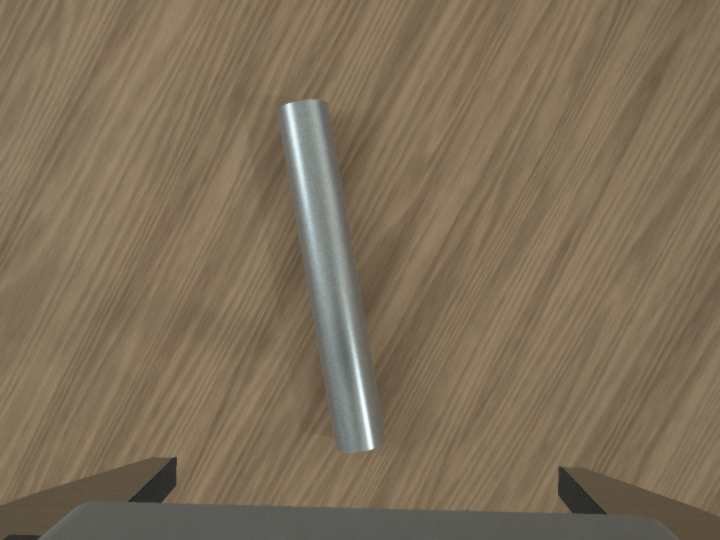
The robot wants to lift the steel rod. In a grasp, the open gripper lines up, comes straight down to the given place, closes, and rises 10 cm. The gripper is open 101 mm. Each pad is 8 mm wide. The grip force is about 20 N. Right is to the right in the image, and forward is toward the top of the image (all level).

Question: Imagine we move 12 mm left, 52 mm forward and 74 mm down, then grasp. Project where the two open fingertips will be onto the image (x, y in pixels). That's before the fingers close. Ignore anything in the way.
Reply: (207, 268) and (465, 273)

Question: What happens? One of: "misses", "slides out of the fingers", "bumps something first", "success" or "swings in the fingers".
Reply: success

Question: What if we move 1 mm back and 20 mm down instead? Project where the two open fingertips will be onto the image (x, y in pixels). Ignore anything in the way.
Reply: (199, 450) and (536, 458)

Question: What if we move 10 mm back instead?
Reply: (177, 508) and (557, 518)
